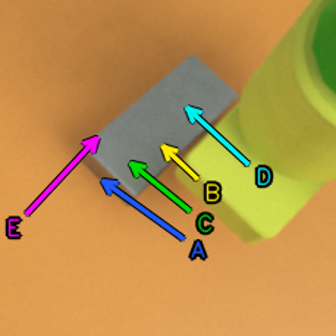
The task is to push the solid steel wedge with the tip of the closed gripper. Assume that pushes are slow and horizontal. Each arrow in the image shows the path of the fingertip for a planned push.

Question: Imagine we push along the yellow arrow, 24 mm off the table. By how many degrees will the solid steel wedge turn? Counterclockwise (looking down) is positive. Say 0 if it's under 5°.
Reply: 0
